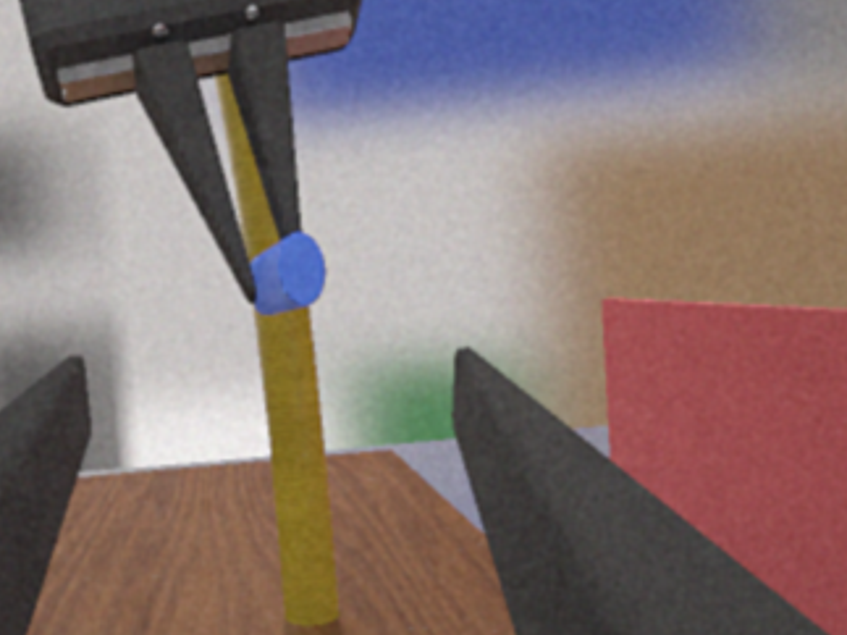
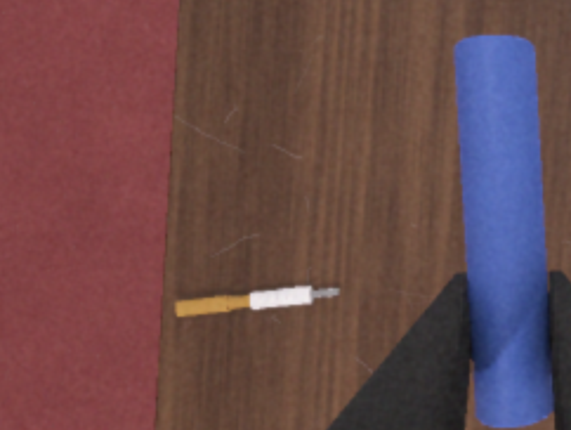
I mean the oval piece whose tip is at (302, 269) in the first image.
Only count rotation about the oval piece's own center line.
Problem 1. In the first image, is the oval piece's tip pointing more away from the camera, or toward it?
toward
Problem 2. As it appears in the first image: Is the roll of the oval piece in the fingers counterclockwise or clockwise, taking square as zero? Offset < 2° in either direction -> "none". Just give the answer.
clockwise
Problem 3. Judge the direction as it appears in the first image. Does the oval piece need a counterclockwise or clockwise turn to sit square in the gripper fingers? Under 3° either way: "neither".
counterclockwise
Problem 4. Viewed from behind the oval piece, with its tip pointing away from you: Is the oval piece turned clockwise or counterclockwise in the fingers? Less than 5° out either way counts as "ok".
counterclockwise
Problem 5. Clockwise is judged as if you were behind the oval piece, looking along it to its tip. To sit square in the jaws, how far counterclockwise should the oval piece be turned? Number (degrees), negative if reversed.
-9
